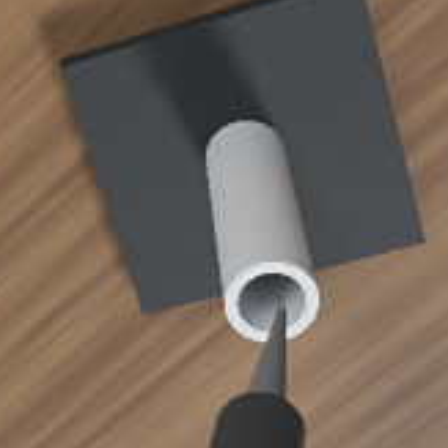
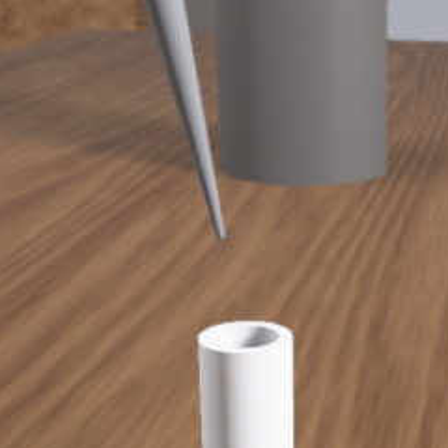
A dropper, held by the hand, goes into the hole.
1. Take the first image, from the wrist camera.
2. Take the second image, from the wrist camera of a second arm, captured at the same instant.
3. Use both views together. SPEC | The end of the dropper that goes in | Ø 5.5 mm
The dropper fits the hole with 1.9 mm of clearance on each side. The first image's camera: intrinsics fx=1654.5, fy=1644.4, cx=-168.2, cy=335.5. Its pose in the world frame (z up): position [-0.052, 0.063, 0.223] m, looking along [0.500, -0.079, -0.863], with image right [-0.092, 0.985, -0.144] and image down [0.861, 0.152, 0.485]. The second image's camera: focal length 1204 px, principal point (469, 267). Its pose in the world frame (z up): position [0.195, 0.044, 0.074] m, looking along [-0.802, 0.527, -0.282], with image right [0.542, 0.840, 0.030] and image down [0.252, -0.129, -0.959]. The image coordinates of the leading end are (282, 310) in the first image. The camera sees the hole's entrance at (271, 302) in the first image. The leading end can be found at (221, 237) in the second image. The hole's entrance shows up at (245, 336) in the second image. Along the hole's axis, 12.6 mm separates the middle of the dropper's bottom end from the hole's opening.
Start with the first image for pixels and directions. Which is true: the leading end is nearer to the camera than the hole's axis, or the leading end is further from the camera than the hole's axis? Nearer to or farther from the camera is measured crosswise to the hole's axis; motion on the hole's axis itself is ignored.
Nearer

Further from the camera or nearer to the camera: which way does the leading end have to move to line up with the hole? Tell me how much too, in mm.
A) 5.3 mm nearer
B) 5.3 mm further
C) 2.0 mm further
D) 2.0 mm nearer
B

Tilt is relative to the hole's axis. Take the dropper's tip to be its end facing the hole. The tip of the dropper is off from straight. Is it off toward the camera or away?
away

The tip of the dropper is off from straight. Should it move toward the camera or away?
toward

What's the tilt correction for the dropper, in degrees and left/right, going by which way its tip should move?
7° left

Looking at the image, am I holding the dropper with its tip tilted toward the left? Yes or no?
No

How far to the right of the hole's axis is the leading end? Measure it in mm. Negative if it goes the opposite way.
1.1
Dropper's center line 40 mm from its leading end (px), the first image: (258, 441)
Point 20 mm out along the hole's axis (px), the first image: (285, 376)
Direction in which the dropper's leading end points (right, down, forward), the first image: [0.30, -0.36, 0.88]
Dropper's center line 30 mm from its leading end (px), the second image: (167, 14)
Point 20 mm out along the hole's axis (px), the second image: (241, 191)
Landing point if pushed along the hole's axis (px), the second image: (223, 326)
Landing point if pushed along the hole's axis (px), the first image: (273, 266)

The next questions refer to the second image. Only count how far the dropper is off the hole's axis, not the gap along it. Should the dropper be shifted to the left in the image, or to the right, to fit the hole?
It should be shifted to the right.

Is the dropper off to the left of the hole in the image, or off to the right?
It's off to the left.
